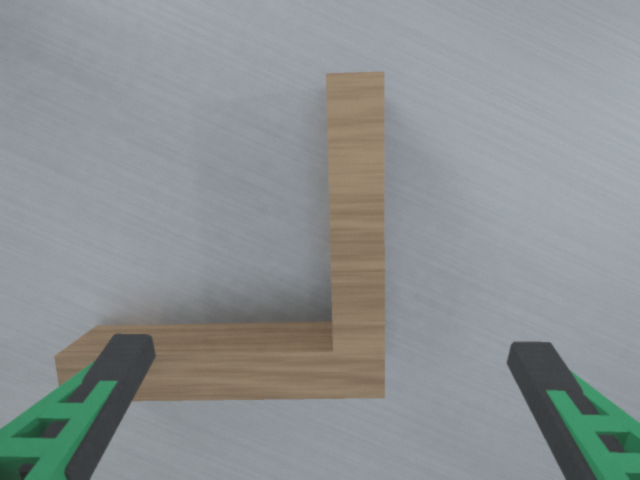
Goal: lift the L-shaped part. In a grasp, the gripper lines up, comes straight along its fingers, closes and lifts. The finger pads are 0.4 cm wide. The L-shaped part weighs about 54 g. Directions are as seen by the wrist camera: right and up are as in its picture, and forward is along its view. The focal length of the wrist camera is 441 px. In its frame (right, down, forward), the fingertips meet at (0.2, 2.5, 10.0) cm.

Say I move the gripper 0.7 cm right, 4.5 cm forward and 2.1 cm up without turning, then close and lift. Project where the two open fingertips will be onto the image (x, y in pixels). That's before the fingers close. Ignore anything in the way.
(226, 250) and (469, 254)

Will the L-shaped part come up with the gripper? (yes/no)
yes

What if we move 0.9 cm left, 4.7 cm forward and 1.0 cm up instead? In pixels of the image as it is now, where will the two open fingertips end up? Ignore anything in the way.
(179, 281) and (420, 284)
